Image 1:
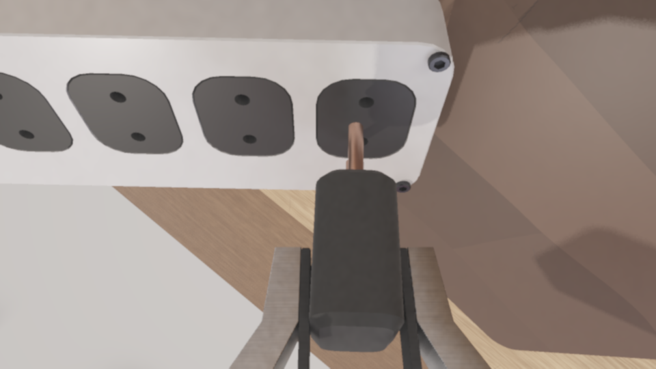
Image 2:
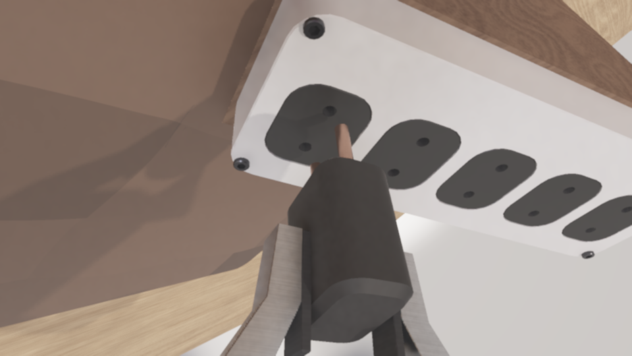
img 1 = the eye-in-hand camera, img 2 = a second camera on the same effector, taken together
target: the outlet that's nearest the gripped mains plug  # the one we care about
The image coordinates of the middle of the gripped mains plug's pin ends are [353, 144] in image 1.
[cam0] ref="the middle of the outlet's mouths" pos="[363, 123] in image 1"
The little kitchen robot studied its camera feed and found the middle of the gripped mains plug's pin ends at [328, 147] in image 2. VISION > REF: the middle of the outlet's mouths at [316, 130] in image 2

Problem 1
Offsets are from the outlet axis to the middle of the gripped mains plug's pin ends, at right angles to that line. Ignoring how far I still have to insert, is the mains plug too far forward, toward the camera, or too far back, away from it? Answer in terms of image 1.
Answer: It's too far back.
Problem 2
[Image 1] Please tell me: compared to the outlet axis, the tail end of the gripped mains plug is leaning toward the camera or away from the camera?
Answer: away
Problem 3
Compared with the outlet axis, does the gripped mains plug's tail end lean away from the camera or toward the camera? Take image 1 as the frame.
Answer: away
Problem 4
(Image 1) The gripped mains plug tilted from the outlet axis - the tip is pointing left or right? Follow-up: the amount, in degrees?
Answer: right, 1°
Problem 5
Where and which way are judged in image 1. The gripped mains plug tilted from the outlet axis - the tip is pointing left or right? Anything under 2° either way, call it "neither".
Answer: neither
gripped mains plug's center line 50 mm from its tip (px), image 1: [354, 301]
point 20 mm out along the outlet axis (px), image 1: [365, 174]
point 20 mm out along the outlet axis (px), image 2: [319, 175]
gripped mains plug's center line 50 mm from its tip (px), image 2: [346, 284]
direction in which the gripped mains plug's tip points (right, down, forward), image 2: [-0.07, -0.76, 0.65]
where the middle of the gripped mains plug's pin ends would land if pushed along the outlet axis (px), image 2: [326, 130]
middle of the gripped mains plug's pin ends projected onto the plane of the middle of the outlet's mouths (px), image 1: [353, 125]
